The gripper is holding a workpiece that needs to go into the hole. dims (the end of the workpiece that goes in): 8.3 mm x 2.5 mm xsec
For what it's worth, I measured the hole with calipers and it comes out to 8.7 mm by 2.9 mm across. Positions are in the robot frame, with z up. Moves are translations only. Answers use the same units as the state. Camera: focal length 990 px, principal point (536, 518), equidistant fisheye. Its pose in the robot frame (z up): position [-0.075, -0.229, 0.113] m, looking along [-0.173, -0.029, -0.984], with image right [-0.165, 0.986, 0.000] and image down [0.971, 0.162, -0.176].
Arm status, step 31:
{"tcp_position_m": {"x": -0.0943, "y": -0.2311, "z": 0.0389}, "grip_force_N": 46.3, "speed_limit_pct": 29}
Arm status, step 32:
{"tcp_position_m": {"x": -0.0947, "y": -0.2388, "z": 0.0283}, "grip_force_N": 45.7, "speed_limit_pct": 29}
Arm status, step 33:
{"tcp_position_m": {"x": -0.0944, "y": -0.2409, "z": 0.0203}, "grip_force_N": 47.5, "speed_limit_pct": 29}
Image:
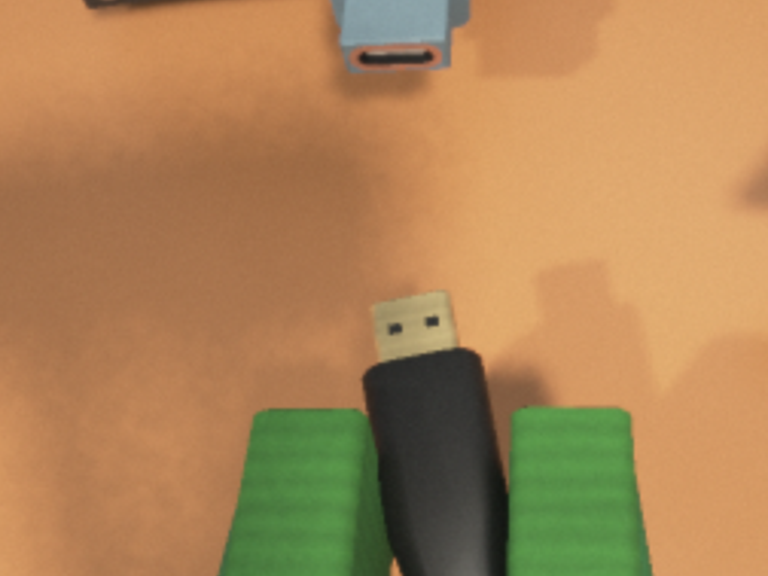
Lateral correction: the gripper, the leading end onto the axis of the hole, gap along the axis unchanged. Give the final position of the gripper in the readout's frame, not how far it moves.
{"x": -0.0939, "y": -0.2441, "z": 0.0197}
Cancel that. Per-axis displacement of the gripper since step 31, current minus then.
{"x": -0.0001, "y": -0.0098, "z": -0.0186}
